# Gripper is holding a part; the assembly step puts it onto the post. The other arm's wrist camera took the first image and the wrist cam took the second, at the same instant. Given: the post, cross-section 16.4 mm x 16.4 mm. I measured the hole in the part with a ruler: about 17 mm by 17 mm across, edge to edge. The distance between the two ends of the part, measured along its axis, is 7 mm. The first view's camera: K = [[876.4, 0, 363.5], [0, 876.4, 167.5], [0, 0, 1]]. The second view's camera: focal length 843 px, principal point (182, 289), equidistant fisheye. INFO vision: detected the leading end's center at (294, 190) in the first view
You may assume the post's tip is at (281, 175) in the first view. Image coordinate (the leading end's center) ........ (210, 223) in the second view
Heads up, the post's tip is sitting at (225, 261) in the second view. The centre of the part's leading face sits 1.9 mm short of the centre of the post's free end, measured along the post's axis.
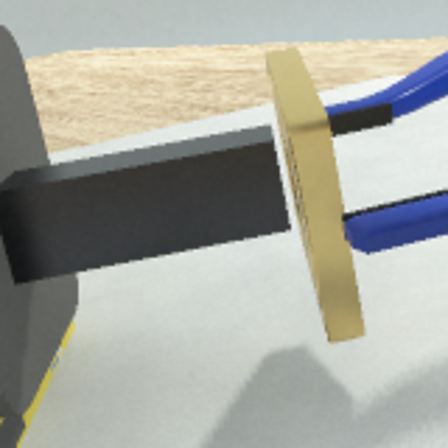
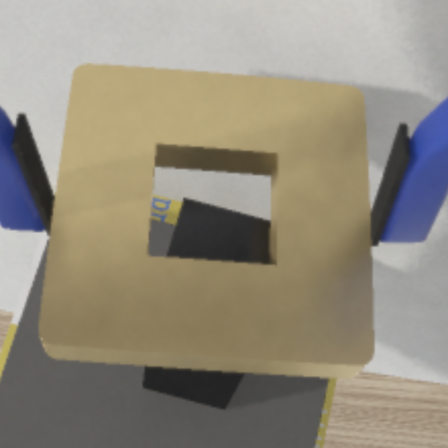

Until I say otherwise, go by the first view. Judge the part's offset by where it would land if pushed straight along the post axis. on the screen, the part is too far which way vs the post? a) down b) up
a
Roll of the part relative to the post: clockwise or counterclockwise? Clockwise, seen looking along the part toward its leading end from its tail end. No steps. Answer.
Counterclockwise
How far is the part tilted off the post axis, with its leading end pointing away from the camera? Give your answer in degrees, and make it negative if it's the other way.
-1
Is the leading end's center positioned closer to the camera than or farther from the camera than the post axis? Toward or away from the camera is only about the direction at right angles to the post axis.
Farther
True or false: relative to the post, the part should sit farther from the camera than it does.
False
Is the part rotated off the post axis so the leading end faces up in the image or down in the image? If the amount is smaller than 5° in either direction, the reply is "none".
none
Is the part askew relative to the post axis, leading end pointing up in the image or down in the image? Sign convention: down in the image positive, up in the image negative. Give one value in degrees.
1
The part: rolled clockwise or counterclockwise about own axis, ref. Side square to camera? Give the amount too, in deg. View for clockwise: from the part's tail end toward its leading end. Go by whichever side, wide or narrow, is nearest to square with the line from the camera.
26° counterclockwise
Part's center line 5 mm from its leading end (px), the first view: (320, 184)
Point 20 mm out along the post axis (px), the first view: (388, 154)
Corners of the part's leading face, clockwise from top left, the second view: (76, 88), (353, 111), (361, 380), (42, 358)
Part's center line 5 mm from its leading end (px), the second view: (213, 208)
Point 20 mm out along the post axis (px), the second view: (246, 195)
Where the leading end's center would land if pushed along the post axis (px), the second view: (209, 229)
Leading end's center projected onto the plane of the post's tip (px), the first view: (284, 192)
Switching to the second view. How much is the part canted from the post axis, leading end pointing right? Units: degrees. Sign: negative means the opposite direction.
1
